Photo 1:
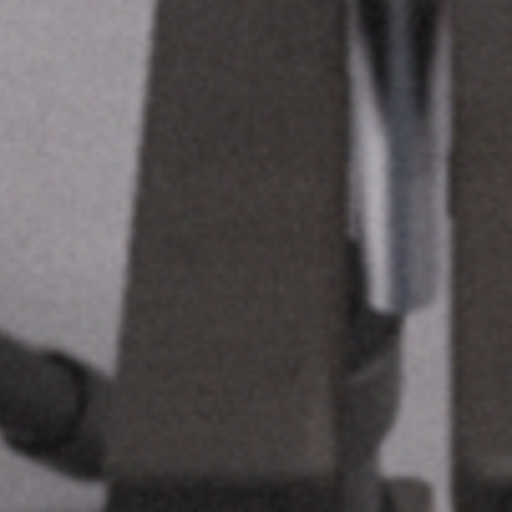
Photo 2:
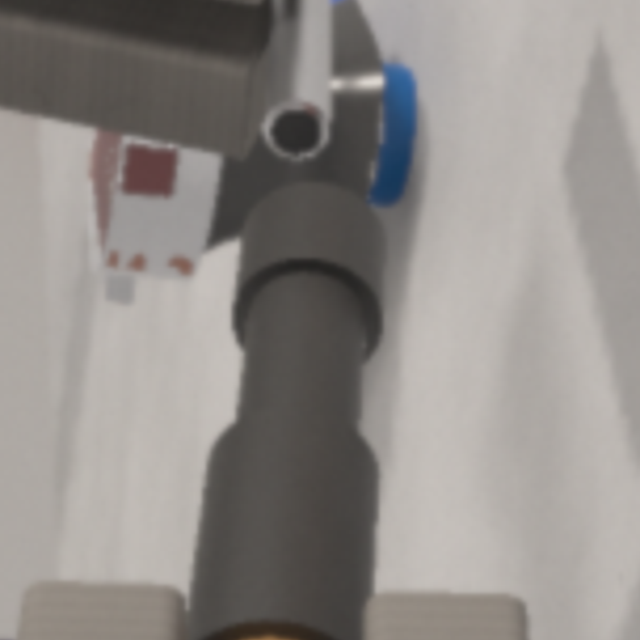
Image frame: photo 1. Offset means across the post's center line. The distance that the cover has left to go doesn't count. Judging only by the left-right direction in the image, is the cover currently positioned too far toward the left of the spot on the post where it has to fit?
Yes
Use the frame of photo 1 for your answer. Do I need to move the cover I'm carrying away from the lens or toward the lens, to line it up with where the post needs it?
I need to move it toward the lens.
